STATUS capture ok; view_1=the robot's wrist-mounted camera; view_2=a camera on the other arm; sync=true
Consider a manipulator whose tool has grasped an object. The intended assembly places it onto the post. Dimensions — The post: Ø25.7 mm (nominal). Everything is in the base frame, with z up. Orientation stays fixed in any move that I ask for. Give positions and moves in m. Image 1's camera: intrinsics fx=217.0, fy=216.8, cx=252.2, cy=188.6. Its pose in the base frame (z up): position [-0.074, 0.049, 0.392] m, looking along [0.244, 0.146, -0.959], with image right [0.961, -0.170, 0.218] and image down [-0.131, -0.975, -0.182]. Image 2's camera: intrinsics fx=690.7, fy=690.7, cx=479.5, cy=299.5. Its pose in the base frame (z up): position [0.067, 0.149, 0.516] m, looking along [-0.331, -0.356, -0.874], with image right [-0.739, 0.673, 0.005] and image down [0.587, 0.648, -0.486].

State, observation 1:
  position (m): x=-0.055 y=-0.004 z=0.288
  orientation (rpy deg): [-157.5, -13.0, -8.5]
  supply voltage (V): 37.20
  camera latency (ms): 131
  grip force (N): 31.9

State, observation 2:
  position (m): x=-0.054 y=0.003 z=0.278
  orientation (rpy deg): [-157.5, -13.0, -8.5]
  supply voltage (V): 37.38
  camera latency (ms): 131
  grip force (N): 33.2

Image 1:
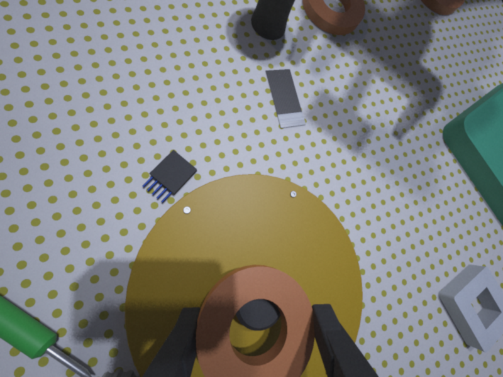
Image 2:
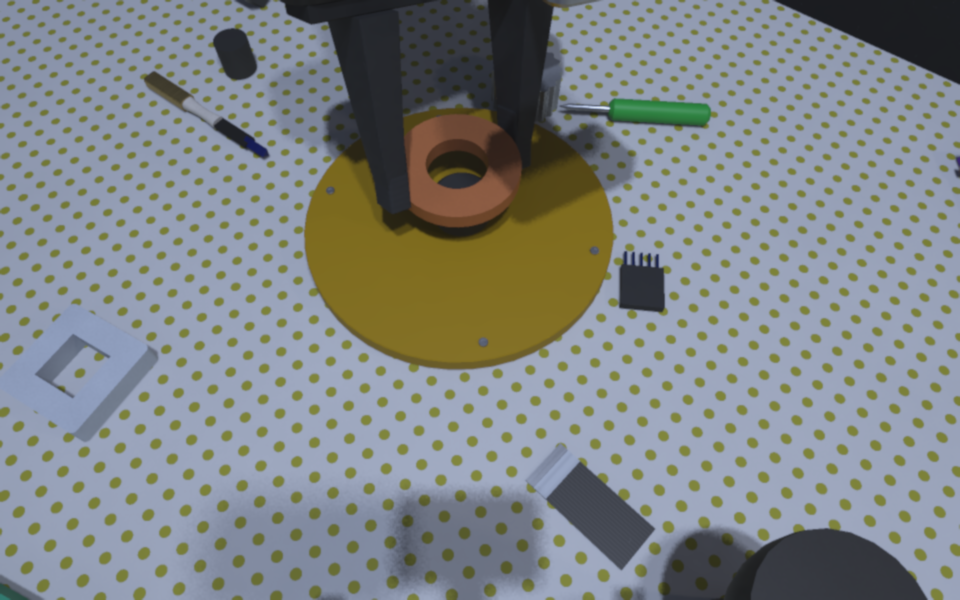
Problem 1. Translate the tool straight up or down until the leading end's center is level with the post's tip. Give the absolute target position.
x=-0.054 y=0.003 z=0.277
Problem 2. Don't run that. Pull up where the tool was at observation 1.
x=-0.055 y=-0.004 z=0.288
